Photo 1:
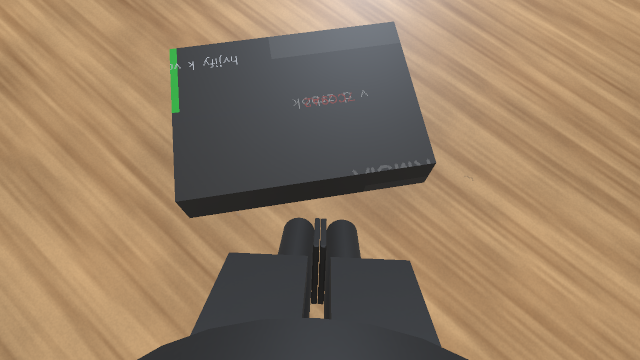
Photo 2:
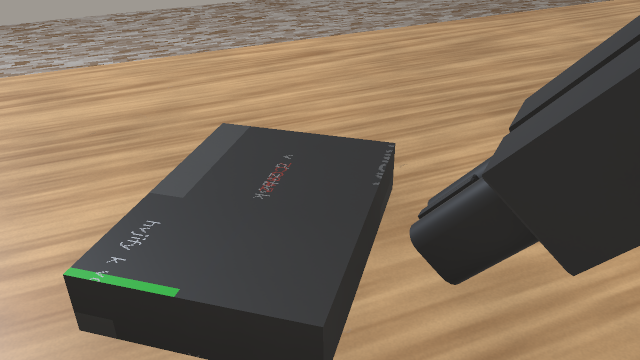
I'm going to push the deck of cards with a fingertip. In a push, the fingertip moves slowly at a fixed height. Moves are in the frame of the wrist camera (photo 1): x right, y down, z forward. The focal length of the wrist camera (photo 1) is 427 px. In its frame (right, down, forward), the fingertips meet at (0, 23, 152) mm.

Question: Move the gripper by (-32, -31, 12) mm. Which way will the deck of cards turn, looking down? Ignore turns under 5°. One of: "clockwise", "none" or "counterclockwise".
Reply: clockwise

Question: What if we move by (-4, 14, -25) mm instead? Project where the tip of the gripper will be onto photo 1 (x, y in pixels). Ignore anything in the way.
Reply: (306, 305)

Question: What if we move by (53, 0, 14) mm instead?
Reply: (455, 239)

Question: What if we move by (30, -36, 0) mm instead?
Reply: (405, 143)

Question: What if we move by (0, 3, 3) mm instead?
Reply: (319, 250)

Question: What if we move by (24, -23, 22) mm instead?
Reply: (377, 180)
